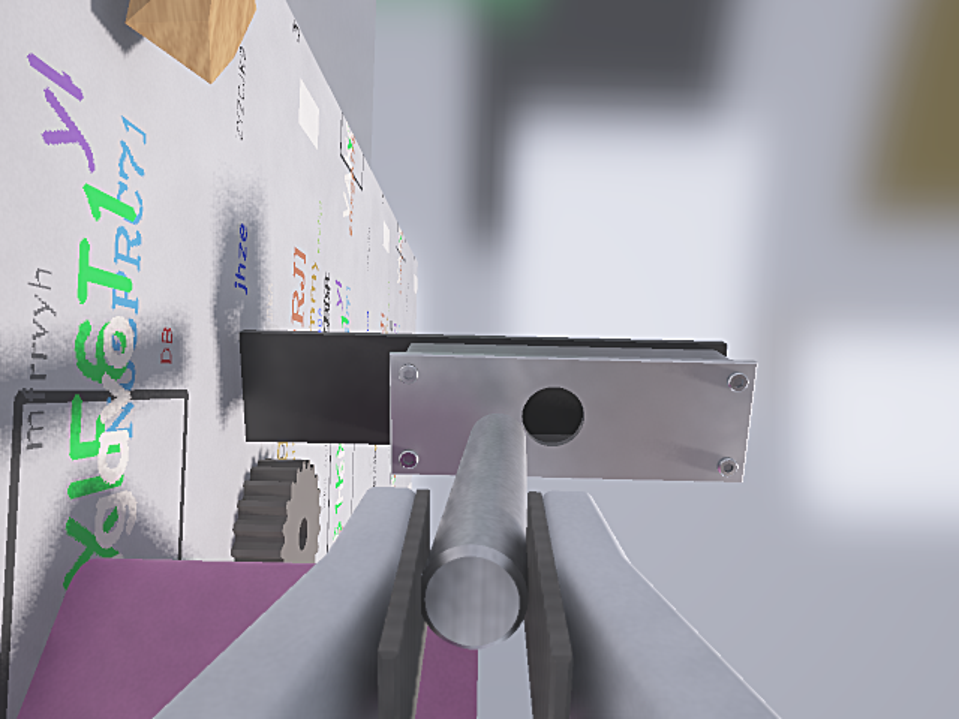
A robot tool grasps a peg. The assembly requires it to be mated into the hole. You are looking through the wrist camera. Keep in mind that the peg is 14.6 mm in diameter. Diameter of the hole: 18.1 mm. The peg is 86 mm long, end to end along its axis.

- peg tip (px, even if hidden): [497, 439]
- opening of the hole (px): [553, 417]
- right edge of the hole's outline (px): [584, 411]
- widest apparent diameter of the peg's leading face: 48 px
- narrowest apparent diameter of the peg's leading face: 46 px
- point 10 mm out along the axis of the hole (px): [556, 428]
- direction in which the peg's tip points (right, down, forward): [0.07, -0.12, 0.99]
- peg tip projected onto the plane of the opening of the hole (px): [496, 414]
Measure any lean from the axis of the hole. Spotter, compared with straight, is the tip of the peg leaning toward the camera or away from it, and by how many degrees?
Away from the camera, 7.0°
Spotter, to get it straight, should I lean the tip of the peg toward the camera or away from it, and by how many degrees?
Toward the camera, 7.0°
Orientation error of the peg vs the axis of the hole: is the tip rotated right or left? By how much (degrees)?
right, 2.0 deg
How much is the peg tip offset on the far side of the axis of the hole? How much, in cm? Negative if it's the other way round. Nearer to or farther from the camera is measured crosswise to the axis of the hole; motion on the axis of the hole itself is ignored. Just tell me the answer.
-0.36
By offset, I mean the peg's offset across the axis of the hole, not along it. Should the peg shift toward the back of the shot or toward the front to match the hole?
Toward the back
